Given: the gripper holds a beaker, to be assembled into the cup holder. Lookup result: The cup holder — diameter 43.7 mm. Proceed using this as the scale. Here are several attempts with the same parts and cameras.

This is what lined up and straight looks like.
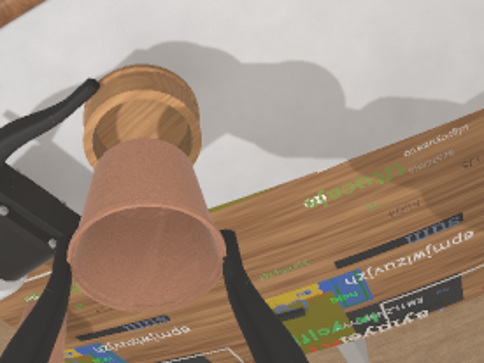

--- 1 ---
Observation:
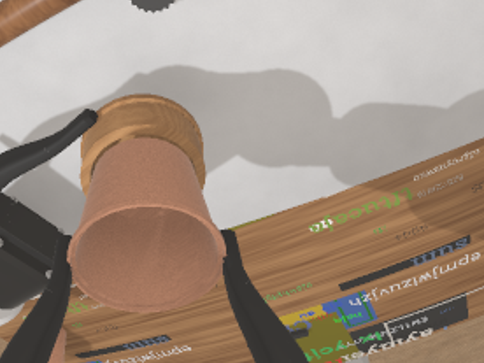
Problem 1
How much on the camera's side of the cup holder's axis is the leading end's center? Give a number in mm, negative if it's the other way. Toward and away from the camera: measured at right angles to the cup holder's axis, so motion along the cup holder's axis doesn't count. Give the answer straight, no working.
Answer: 5.9
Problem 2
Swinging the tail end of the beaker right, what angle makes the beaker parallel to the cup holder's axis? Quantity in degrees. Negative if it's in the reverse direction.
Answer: 0
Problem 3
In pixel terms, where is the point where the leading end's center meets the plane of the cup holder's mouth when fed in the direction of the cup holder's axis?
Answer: (143,167)

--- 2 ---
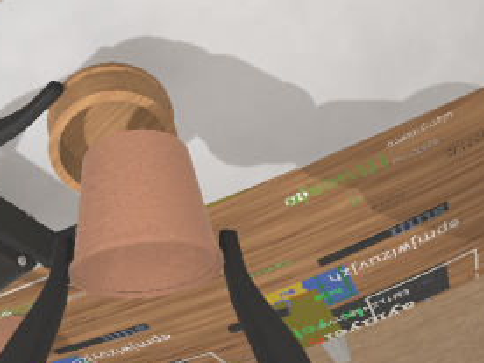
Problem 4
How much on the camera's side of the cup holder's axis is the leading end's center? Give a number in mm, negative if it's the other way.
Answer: 1.8
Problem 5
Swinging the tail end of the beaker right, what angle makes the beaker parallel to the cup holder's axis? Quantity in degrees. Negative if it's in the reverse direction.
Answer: 3
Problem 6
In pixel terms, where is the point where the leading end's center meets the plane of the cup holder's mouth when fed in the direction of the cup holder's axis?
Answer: (133,142)

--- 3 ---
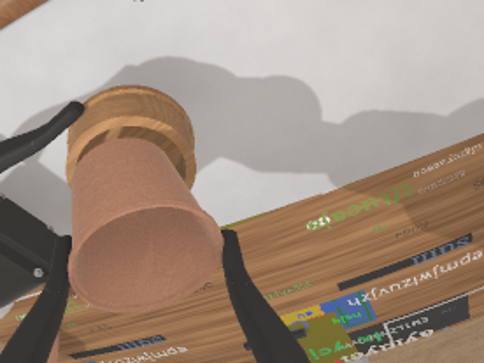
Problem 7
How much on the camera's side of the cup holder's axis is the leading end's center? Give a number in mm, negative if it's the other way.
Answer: -0.1
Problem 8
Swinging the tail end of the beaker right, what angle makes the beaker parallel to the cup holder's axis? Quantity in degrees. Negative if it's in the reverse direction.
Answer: -11
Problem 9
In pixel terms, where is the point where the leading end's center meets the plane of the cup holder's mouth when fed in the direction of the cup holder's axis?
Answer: (122,173)

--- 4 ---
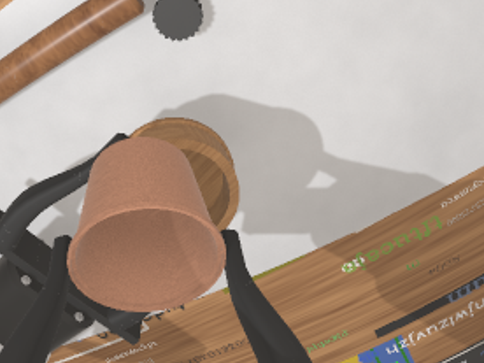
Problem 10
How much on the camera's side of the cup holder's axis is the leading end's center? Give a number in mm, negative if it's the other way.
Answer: 12.2
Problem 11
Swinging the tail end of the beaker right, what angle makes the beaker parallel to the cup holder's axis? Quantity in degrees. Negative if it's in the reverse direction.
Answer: -1
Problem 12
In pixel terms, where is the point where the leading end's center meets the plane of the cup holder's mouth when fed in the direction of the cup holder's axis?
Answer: (141,174)

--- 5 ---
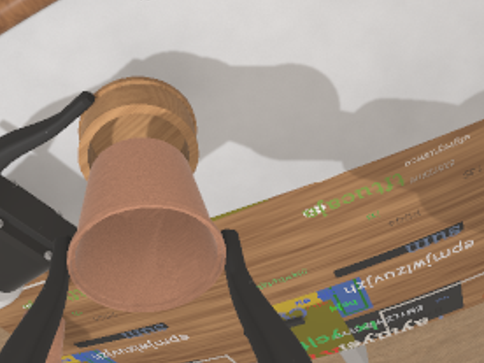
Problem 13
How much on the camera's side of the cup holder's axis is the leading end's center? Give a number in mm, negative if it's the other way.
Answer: 3.4
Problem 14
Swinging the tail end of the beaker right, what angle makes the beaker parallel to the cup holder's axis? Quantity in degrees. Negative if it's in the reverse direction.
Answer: -2
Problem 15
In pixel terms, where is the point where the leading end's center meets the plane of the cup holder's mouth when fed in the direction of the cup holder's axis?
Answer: (139,151)

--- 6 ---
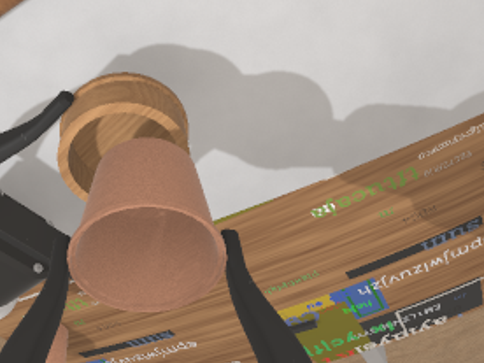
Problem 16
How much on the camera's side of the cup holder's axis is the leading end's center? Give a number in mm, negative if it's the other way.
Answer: -6.0
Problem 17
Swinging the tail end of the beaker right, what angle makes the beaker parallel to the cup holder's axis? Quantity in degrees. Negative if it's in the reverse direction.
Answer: 1
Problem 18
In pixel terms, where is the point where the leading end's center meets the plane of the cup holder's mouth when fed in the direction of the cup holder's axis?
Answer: (146,173)

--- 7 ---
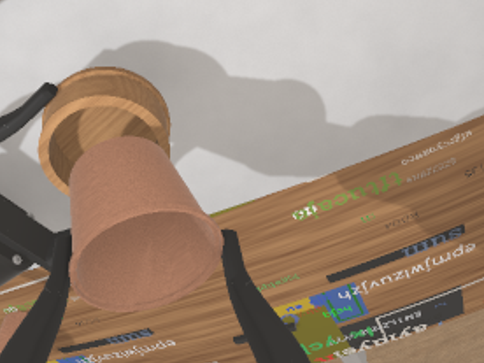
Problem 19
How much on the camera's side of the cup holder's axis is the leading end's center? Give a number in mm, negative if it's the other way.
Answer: -5.6
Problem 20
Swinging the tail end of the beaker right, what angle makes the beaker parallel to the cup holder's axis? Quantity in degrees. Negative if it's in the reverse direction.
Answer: -13
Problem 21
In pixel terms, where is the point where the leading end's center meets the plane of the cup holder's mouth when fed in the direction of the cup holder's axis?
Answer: (120,167)
